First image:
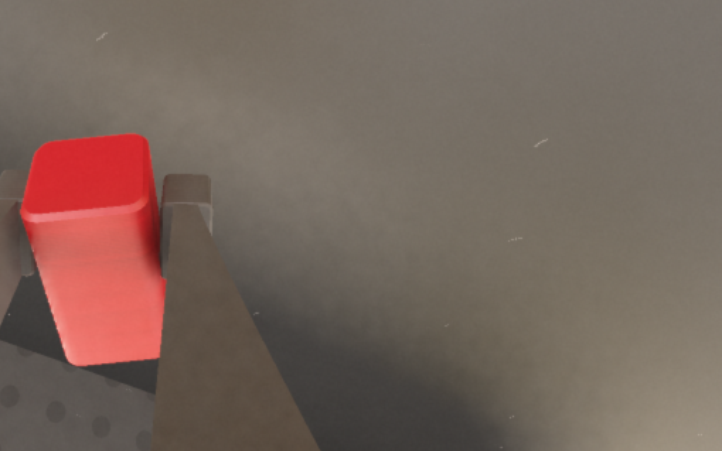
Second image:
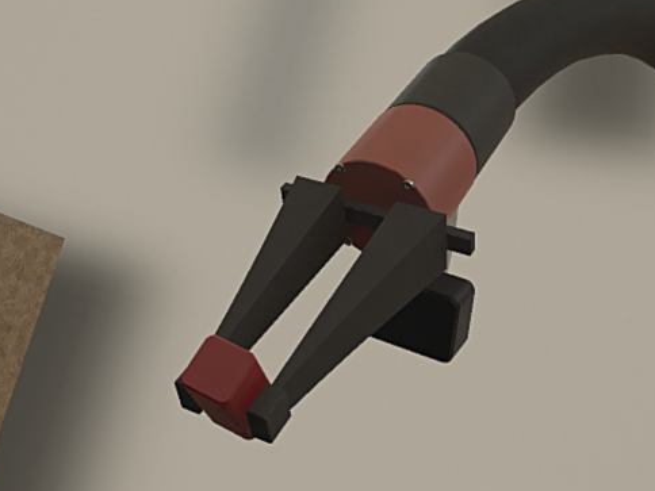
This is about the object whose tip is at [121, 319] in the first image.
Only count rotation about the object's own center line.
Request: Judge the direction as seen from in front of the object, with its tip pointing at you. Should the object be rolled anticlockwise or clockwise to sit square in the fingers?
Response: Anticlockwise
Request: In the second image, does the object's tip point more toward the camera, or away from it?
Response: Toward
